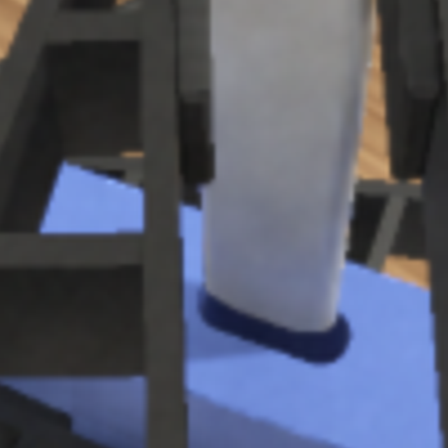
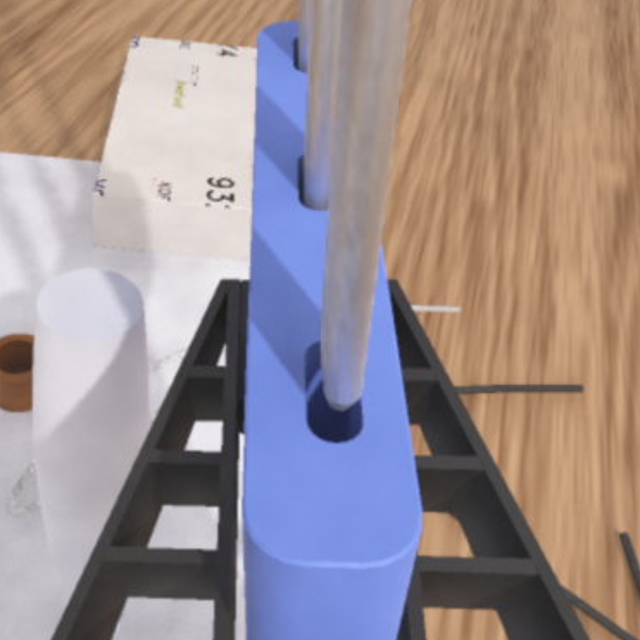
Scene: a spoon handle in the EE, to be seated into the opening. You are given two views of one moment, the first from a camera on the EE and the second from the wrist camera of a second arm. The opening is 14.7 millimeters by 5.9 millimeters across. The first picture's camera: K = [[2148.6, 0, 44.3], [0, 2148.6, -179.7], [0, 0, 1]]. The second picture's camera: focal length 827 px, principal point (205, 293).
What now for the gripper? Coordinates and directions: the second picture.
It's lined up and straight, so guide it straight in.

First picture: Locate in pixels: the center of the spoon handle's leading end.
(269, 308)

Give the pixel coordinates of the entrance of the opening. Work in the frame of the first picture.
(273, 317)

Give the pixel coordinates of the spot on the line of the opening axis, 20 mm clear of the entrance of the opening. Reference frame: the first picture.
(277, 240)

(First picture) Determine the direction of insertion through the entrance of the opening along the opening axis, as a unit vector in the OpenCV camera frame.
[0.07, 0.52, 0.85]

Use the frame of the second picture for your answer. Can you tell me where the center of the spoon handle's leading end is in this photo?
(337, 383)

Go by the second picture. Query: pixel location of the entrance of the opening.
(332, 388)

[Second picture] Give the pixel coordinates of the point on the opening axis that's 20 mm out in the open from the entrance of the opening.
(344, 243)

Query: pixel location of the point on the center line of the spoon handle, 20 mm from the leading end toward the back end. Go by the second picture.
(351, 238)

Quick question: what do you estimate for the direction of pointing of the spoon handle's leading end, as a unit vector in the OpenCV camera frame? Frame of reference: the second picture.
[0.05, 0.74, 0.67]

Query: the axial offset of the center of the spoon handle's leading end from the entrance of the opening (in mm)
0.2 mm

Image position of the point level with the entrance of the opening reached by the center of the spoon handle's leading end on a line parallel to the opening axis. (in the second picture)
(337, 384)

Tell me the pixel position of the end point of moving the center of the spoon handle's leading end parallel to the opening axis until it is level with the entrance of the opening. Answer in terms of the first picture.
(269, 309)

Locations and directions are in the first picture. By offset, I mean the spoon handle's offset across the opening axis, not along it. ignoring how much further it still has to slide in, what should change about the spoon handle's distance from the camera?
make it closer

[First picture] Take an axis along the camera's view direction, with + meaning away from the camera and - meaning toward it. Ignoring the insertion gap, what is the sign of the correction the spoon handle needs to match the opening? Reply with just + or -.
-

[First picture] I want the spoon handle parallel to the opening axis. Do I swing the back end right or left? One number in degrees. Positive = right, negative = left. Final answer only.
0
